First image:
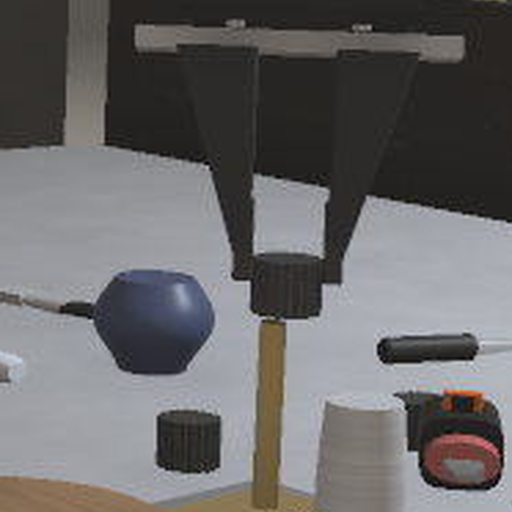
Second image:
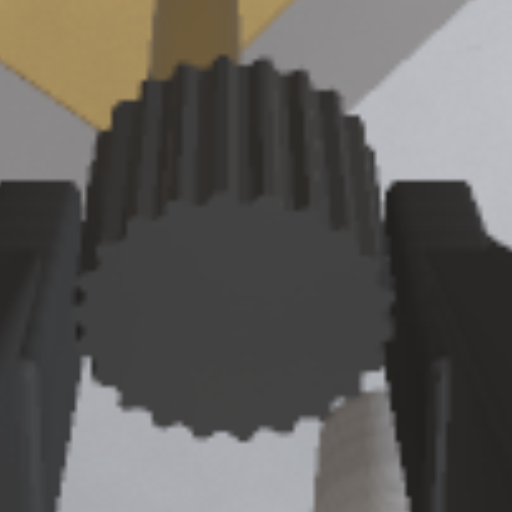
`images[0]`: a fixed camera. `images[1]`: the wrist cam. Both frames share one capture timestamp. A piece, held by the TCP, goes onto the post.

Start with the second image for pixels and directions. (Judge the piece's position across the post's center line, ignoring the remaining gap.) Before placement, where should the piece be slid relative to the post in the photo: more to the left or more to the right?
It should be slid more to the left.
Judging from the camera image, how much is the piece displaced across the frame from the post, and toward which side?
3 mm toward the right
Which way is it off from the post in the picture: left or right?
Right
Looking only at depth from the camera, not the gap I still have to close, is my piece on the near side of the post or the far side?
It's on the near side.
